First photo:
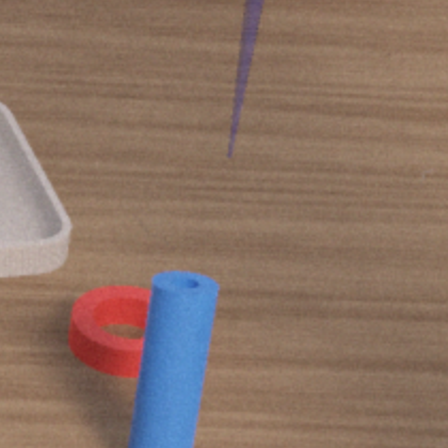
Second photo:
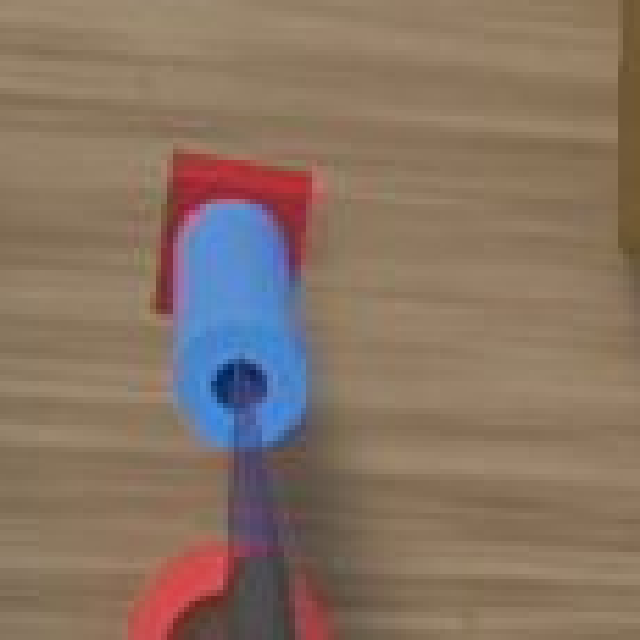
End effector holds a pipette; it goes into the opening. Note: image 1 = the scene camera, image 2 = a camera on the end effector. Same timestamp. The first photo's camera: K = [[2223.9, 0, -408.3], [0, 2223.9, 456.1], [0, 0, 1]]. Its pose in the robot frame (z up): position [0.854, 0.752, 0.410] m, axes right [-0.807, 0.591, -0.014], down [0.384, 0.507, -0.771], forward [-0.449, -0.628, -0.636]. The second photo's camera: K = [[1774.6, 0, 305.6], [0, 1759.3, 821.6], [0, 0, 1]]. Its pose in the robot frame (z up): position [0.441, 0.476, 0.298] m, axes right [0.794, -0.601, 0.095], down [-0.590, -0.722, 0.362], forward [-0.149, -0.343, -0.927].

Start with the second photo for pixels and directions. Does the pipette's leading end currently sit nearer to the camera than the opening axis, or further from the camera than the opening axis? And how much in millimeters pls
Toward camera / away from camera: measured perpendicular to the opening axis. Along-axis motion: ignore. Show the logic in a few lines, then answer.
The second photo: tip at (240, 362), opening at (239, 386)
The first photo: tip at (229, 157), opening at (185, 283)
Let g be the gap along the axis, d the offset away from the second photo's camera, and s the offset to the right in the second photo
s ≈ 0.2 mm
In the second photo it looks -2.5 mm out along the axis: 0.35 g + 0.94 d = -2.5
In the first photo it looks 33.3 mm out along the axis: 0.94 g + 0.33 d - 0.12 s = 33.3
Solving: g = 41.9 mm, d = -18.2 mm
=> nearer, 18.2 mm
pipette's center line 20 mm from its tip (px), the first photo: (241, 81)
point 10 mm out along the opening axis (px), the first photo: (190, 248)
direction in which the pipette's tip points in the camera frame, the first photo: [-0.03, 0.90, 0.44]
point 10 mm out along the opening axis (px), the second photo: (242, 414)
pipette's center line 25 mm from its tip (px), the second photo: (247, 453)
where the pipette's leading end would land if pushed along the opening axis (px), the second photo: (231, 244)
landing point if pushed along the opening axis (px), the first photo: (205, 309)
